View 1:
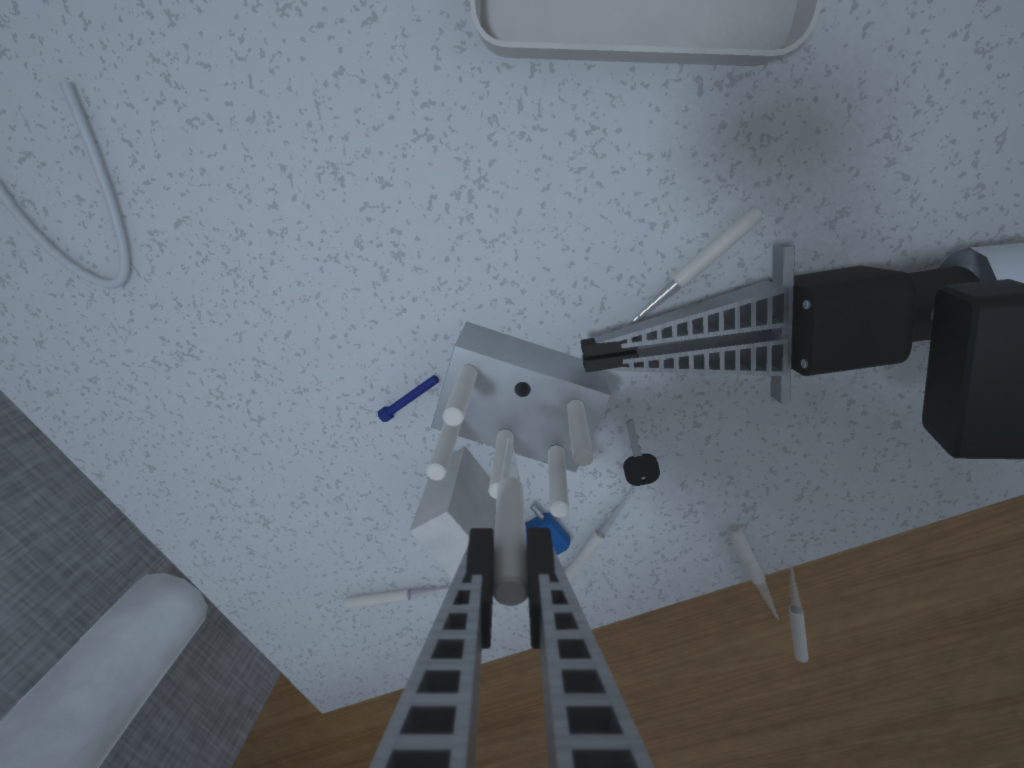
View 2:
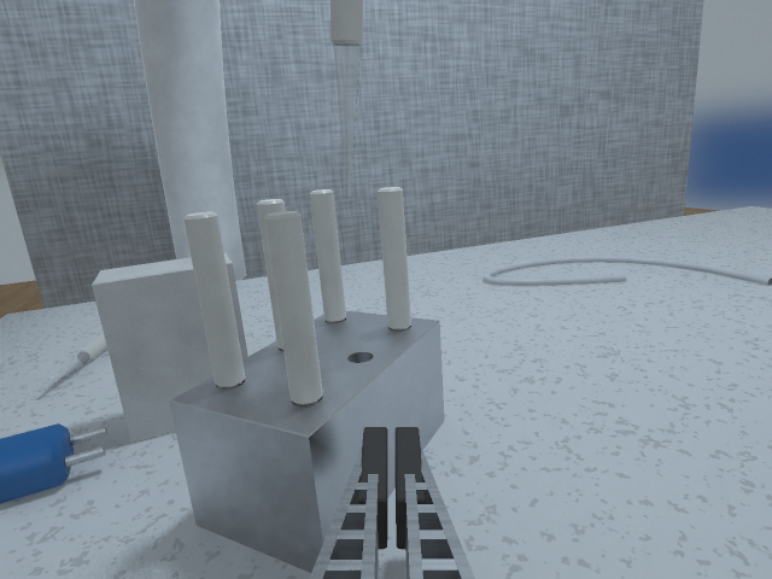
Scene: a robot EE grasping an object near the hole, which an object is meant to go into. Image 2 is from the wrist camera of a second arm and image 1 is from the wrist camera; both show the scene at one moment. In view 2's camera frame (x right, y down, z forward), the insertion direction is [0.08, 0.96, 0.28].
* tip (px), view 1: (509, 438)
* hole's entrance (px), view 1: (522, 389)
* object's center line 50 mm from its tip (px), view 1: (510, 487)
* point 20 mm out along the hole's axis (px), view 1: (521, 403)
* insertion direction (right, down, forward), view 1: [0.06, -0.41, 0.91]
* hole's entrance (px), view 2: (360, 357)
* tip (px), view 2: (347, 197)
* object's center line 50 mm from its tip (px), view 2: (346, 45)
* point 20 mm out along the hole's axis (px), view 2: (355, 308)
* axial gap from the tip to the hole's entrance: 61.3 mm
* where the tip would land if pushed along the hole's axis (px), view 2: (362, 352)
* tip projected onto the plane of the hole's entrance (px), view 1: (515, 389)
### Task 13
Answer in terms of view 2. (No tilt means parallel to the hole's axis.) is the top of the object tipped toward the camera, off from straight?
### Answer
yes
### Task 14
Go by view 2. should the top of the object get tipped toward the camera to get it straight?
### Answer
no
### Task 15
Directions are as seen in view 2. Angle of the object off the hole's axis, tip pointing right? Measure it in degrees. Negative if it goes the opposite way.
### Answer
-5.1
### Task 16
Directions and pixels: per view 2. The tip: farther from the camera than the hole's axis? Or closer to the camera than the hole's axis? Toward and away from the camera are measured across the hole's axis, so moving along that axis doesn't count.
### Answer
farther
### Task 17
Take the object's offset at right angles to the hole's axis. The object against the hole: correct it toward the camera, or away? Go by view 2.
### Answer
toward the camera
